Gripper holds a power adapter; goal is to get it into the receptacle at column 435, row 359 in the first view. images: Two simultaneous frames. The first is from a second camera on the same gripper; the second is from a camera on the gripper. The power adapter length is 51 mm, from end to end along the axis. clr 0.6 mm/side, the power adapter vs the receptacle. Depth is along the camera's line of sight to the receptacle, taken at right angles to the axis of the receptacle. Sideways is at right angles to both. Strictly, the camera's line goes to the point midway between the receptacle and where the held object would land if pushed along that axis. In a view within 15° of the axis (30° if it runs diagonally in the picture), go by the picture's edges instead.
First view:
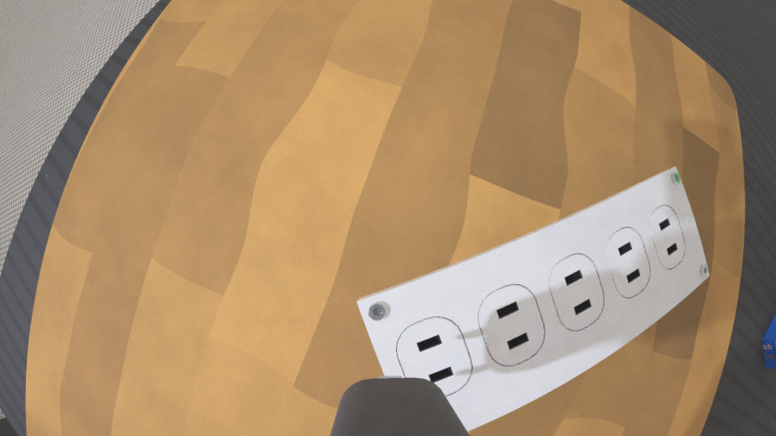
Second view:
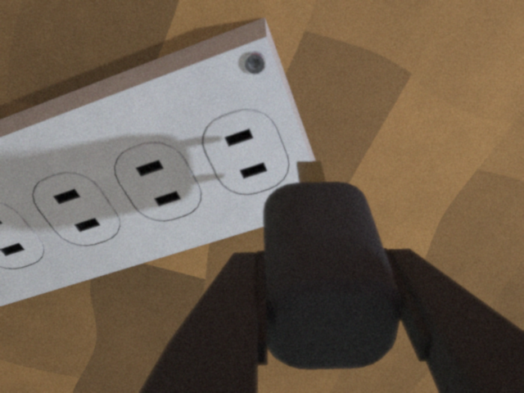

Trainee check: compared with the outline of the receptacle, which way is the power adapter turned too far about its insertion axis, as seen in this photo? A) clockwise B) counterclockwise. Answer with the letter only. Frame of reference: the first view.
A

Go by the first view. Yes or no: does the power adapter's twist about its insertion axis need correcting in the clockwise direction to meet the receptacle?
No

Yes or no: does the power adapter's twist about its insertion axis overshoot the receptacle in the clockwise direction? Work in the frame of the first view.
Yes

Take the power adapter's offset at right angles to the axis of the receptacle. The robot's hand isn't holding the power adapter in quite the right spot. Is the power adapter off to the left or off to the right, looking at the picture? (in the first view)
It's off to the left.
